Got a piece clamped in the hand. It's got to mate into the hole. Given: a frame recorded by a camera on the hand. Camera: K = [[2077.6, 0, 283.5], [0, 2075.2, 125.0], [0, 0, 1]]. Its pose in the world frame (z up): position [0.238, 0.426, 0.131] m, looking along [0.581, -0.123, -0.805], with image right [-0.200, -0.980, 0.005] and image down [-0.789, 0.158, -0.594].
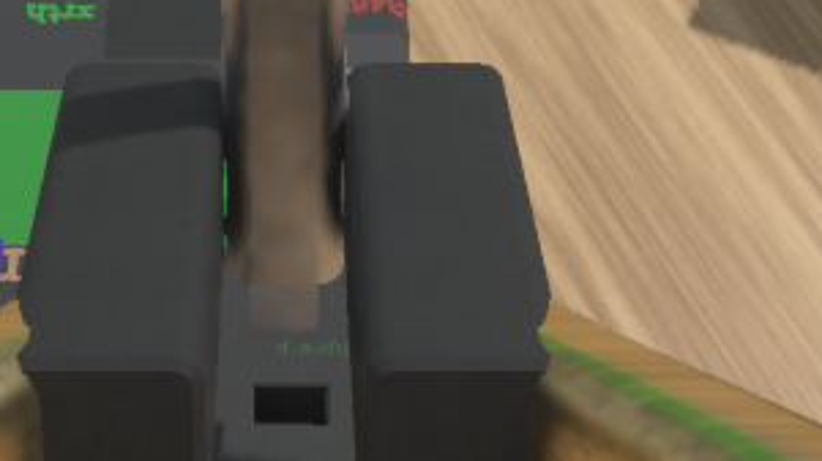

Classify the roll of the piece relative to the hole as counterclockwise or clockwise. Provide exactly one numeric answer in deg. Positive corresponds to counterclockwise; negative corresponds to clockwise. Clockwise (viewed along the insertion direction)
0
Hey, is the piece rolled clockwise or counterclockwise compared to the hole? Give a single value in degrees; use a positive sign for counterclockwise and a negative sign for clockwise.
0
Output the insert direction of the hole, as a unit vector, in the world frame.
[0.00, 0.00, -1.00]
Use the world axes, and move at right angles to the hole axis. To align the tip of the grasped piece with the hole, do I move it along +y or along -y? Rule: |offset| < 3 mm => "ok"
ok
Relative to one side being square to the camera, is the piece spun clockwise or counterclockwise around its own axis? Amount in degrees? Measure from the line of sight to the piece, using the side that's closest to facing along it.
0°
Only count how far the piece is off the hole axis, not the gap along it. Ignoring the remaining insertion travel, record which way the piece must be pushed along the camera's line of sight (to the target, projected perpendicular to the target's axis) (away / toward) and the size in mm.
Toward, 1.3 mm
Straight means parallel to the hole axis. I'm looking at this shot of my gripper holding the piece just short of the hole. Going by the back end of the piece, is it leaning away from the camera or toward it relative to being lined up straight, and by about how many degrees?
Away from the camera, 10°
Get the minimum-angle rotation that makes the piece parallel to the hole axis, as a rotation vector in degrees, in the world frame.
[-2, -10, 0]
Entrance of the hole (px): (290, 404)
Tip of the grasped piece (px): (284, 320)
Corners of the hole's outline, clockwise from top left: (254, 385), (327, 385), (327, 423), (253, 423)
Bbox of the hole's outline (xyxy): [253, 385, 327, 423]
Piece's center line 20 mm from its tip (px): (284, 85)
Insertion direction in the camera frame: [0.00, 0.59, 0.80]
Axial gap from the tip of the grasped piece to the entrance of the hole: 8.5 mm
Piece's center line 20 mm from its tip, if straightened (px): (285, 132)
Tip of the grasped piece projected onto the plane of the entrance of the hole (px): (283, 387)
